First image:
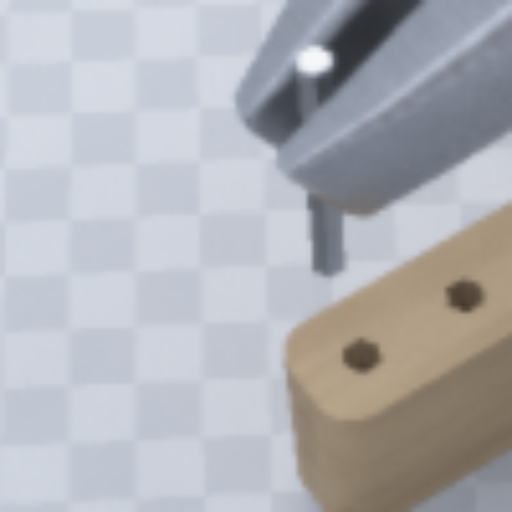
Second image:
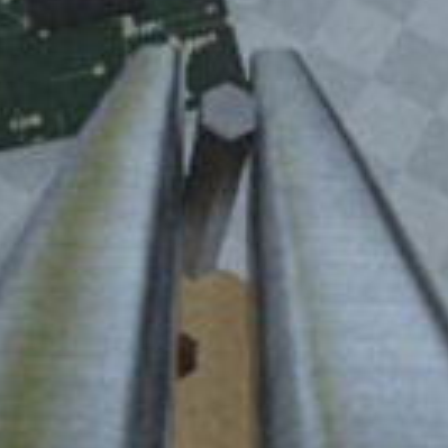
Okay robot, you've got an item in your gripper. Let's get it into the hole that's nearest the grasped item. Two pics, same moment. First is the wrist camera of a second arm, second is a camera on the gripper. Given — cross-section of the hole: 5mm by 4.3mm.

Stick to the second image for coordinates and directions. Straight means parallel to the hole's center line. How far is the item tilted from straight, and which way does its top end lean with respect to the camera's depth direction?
4 degrees, top end toward the camera
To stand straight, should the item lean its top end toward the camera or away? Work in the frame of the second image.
away
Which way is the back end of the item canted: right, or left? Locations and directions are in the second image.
It's canted right.
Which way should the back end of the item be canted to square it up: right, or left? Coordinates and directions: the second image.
It should be canted left.
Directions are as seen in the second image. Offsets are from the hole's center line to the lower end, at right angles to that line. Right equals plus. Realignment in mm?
-2.0 mm
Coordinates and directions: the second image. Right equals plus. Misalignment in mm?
2.0 mm
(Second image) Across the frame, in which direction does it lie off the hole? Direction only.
right
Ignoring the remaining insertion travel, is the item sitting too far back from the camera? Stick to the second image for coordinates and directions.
Yes.
